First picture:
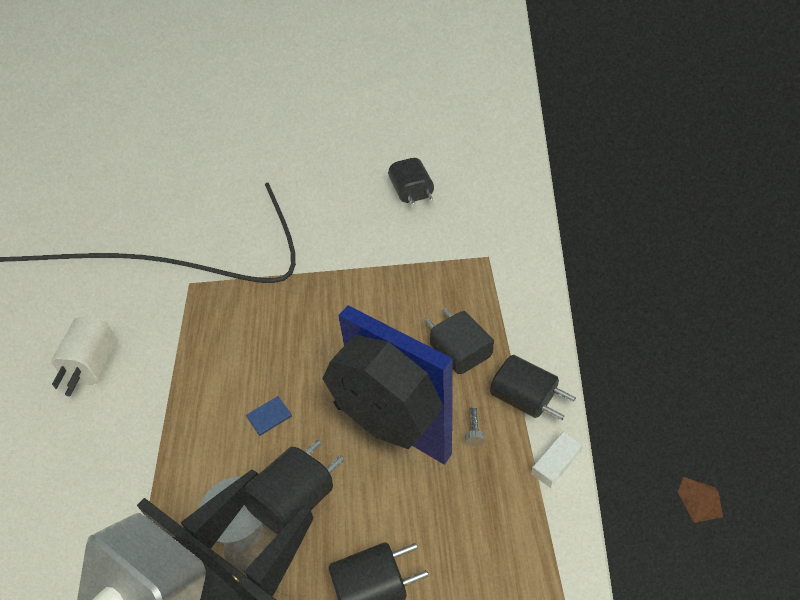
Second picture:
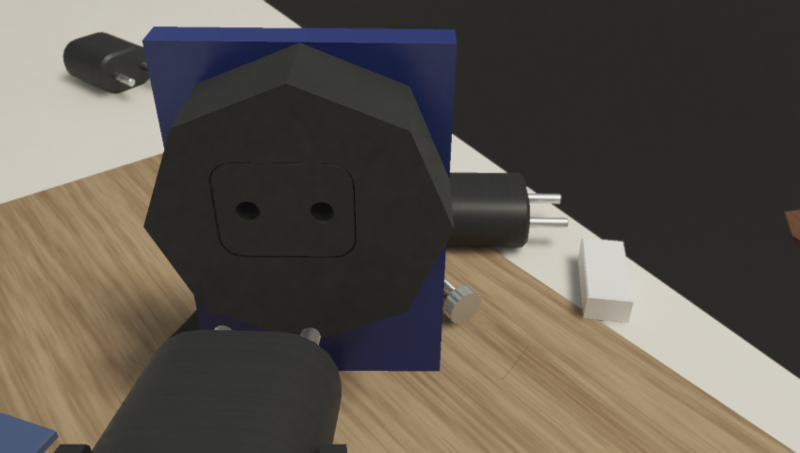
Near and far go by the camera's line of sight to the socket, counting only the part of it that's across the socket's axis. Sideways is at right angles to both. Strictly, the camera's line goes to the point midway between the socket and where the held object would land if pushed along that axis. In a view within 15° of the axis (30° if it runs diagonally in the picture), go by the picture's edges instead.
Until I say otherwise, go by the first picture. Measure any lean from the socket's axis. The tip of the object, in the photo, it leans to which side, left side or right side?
right
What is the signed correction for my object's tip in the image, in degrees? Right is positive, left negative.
-7°
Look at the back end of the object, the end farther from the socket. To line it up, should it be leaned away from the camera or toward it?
Away
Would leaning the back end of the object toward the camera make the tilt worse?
Yes
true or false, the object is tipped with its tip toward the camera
false
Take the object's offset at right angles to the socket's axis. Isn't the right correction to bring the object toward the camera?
Yes
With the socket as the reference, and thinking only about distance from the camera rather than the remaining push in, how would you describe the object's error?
Further from the camera than the target
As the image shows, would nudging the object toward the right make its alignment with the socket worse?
Yes
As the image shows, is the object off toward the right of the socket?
Yes
